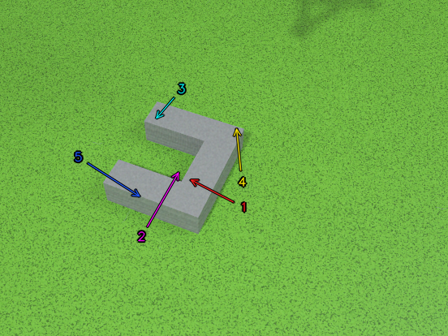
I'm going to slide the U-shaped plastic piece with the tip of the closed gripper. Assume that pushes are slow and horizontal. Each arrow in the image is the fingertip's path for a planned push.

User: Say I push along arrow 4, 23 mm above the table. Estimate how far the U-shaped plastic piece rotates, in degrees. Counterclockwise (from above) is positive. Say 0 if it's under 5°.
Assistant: 12
